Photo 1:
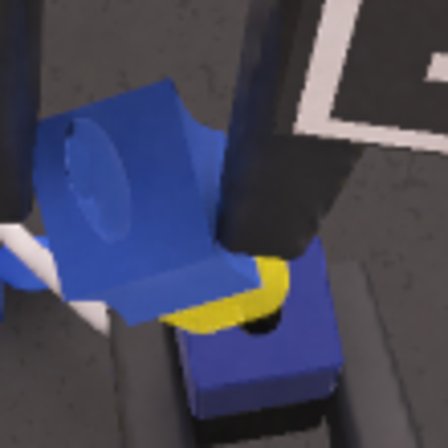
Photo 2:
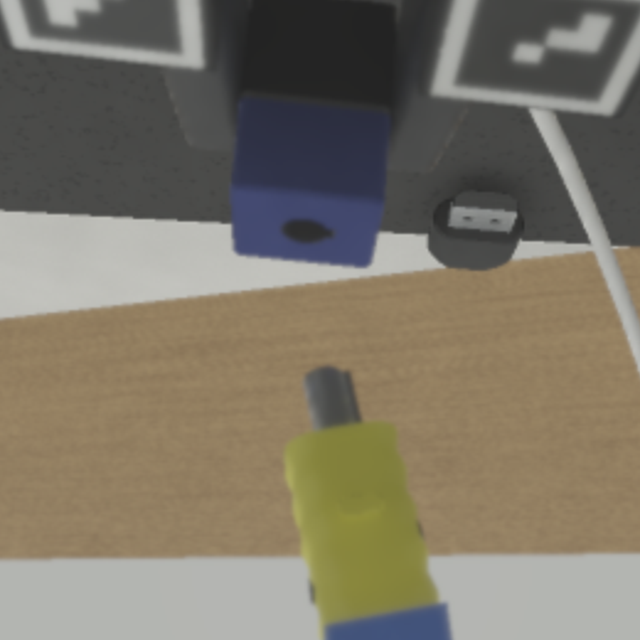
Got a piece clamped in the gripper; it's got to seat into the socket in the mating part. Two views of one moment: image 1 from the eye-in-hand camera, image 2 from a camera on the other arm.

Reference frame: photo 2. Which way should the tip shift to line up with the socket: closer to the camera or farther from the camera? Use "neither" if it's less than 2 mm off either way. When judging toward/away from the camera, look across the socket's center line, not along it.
neither
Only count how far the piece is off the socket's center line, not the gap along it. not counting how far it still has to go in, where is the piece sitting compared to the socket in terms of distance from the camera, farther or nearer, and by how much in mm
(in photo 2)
nearer, 1.1 mm
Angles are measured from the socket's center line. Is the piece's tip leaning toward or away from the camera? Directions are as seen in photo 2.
It's leaning away from the camera.
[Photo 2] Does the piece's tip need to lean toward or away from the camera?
It needs to lean toward the camera.
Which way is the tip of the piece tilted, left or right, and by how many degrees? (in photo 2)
Left, 15 degrees
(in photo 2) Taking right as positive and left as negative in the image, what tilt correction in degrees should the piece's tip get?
15°
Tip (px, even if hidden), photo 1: (237, 269)
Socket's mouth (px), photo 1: (257, 311)
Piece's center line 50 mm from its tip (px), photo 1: (111, 188)
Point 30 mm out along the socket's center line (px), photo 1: (278, 196)
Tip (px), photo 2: (322, 377)
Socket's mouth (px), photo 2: (304, 231)
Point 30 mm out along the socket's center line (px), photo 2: (280, 503)
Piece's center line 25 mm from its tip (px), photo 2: (374, 602)
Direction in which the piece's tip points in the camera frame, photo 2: [-0.20, -0.90, 0.39]
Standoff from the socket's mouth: 16.7 mm
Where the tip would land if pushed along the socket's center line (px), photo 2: (334, 228)
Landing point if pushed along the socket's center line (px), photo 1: (229, 327)
